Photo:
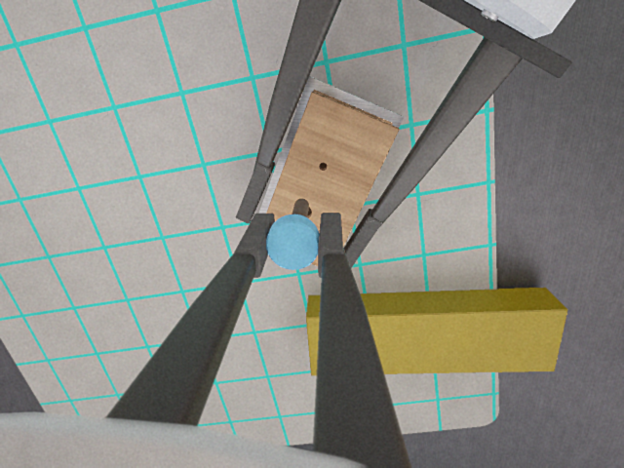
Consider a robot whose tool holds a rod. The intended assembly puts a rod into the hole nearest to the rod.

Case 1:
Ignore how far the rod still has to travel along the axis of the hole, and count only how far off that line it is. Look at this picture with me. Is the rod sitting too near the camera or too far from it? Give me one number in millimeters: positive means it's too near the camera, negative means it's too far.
+7.2 mm
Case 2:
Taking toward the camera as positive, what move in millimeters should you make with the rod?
-7.2 mm
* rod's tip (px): (301, 205)
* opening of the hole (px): (304, 212)
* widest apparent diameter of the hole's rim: 16 px
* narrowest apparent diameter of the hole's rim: 15 px
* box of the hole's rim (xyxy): [296, 204, 311, 219]
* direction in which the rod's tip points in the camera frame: [0.05, -0.38, 0.92]
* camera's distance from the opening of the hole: 17.3 cm
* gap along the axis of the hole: 12.0 mm
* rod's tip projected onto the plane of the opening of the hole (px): (303, 196)
